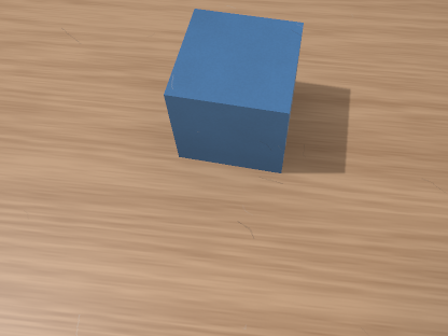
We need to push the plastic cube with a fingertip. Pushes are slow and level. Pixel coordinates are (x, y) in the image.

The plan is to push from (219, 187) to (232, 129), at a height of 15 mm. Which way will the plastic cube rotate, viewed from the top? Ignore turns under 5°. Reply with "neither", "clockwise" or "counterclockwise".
neither
